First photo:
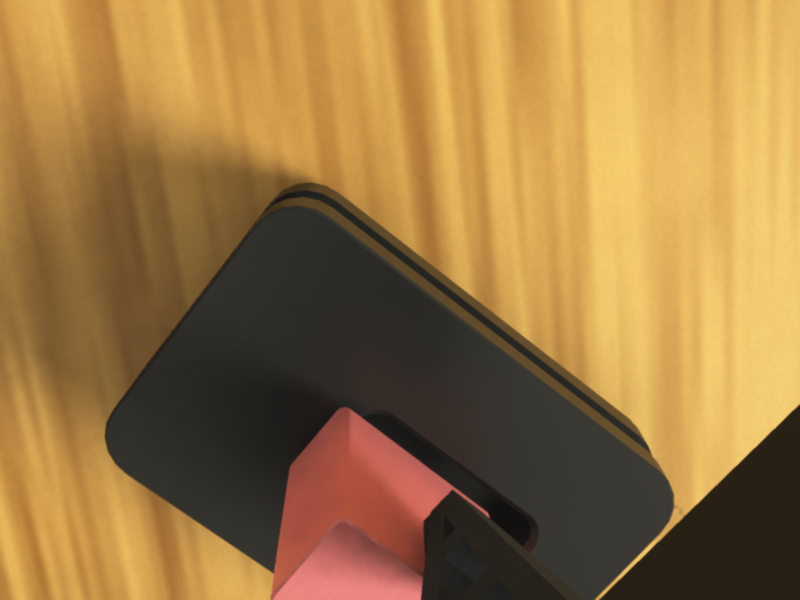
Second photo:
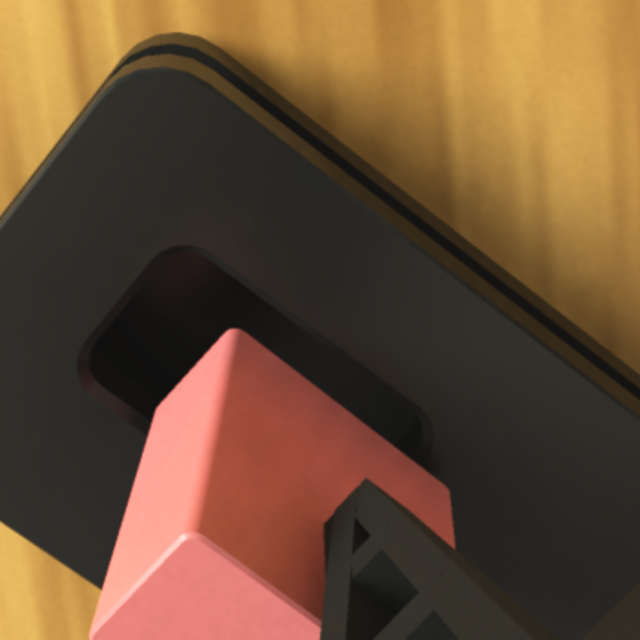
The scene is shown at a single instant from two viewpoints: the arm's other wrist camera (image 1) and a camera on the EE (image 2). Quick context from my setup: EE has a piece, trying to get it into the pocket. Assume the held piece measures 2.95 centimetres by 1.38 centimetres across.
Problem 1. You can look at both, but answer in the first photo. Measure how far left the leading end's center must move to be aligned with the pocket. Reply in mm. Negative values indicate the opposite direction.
-4.8
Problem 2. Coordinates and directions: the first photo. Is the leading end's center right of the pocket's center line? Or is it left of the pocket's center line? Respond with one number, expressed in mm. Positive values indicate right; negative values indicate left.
-4.8
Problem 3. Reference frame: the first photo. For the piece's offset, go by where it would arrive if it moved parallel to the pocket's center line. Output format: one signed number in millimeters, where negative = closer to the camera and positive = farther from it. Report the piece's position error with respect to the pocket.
-4.6
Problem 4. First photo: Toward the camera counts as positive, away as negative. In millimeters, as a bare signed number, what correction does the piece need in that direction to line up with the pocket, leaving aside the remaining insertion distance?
-4.6
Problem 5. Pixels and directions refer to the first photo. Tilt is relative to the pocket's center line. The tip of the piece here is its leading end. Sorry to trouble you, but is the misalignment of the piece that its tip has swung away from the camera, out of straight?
Yes
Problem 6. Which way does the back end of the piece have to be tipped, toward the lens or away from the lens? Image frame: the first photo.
Away from the lens
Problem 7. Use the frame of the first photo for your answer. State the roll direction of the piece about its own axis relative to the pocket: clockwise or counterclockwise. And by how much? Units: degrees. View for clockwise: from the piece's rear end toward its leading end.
Clockwise, 1°
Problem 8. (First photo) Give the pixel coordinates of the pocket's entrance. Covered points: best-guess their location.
(421, 511)
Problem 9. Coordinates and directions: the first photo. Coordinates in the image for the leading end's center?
(390, 493)
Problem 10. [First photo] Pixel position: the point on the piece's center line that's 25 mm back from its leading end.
(398, 578)
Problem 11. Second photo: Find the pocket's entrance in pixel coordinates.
(256, 402)
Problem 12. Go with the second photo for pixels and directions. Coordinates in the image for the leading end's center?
(303, 452)
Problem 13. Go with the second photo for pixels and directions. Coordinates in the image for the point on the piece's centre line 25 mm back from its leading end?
(290, 601)
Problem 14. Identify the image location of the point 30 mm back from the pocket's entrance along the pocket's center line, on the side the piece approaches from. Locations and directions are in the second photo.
(248, 556)
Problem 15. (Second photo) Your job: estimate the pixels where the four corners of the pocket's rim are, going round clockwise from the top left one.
(179, 241), (437, 432), (328, 552), (73, 371)
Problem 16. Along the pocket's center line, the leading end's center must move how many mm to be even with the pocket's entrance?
2.4 mm
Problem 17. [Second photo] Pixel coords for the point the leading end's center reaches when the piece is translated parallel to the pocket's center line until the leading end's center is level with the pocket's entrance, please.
(303, 442)
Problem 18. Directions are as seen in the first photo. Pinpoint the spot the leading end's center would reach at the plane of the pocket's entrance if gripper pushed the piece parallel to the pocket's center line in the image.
(390, 485)
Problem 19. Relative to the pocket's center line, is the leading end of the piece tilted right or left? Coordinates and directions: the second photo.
Right
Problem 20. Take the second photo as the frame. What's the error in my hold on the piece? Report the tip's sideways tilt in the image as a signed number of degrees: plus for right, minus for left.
3°
